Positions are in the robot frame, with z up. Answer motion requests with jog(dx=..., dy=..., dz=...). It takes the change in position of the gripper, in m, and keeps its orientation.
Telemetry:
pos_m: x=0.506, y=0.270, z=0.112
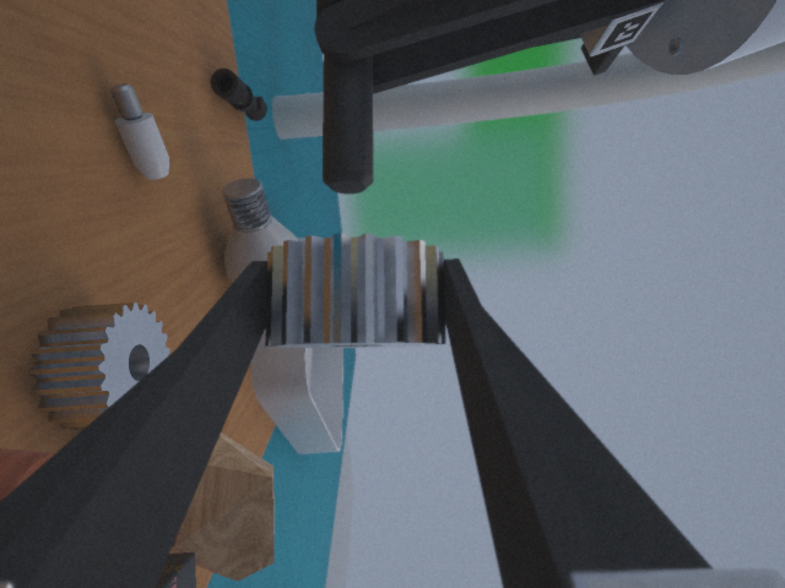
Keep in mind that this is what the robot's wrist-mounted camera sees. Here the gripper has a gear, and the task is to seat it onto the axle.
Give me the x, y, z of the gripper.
x=0.506, y=0.270, z=0.112
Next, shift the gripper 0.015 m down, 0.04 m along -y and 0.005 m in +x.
jog(dx=0.005, dy=-0.040, dz=-0.015)
